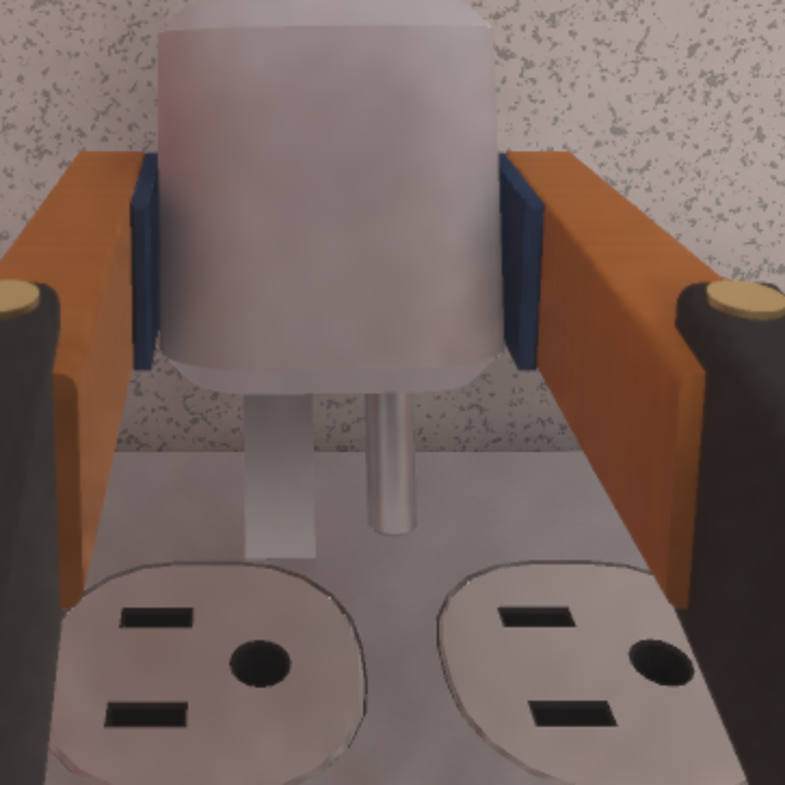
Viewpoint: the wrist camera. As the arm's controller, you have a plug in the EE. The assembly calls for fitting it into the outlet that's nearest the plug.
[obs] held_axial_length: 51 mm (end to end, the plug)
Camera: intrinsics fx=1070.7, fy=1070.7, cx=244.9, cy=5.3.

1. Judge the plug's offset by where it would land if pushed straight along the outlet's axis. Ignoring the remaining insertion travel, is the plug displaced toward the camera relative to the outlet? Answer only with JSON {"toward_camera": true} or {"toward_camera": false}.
{"toward_camera": true}

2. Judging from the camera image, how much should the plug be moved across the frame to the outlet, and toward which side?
13 mm toward the left

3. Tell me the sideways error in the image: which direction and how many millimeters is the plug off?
Right, 13 mm

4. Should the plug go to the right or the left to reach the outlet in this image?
The left

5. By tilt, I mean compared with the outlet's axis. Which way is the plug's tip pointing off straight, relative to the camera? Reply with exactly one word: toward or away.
toward

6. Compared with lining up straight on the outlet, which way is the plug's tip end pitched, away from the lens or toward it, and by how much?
Toward the lens, 14°
